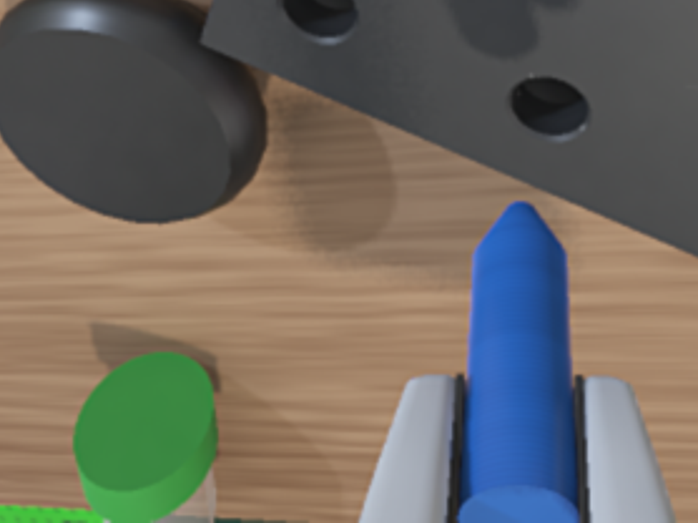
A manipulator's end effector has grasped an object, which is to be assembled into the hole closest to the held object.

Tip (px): (520,211)
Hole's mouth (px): (548,109)
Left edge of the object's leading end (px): (505,209)
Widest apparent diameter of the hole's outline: 79 px
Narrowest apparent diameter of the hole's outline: 57 px
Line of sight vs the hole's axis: 46°
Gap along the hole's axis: 20.8 mm
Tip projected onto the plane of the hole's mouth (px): (546,90)
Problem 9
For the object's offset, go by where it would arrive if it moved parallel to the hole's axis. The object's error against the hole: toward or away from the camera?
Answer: Toward
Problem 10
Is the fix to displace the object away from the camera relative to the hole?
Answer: Yes
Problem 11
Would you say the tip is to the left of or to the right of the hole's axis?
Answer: Left
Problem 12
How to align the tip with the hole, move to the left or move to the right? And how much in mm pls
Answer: Right, 0.9 mm
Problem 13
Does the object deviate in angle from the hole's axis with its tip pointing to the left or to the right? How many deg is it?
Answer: Left, 10°
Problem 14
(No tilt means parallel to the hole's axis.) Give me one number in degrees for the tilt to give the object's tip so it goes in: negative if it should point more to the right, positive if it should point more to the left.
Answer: -10°
